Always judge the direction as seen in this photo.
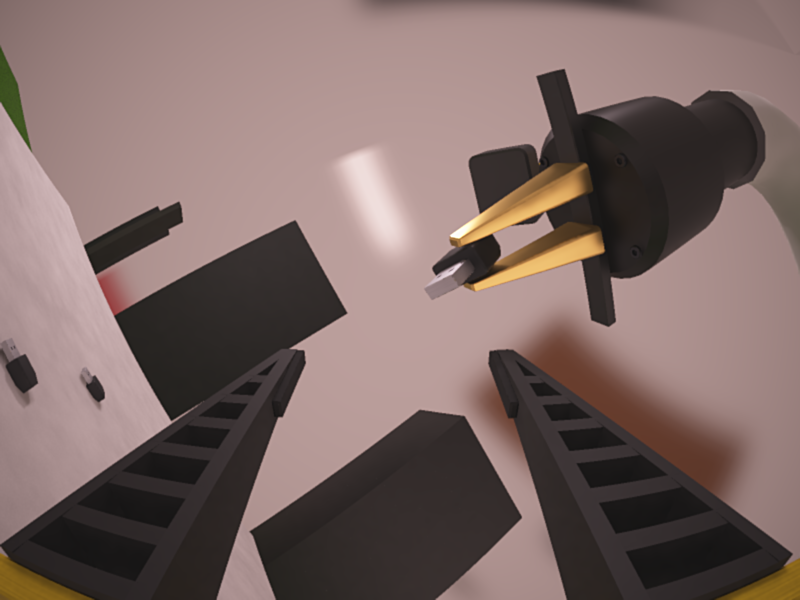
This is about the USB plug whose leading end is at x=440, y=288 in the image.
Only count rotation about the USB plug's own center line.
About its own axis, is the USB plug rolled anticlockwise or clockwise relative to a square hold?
anticlockwise
